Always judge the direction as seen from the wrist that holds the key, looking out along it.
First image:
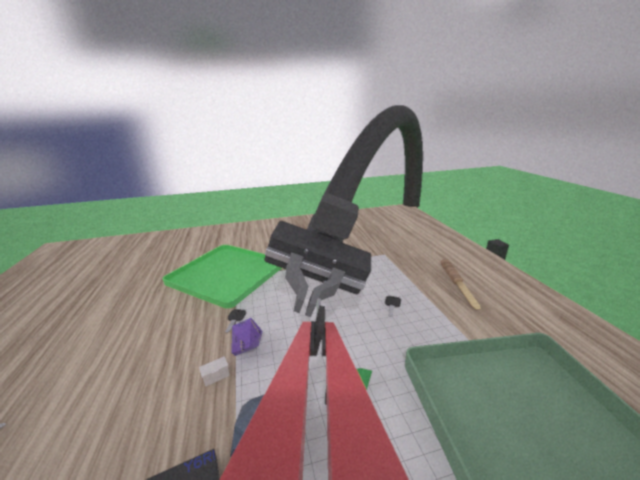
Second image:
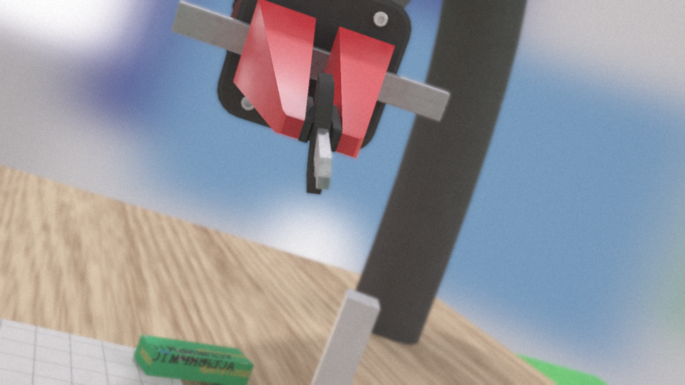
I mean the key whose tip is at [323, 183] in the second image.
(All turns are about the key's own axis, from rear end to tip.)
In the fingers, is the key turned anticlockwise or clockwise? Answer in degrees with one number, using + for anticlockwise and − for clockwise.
-11.7
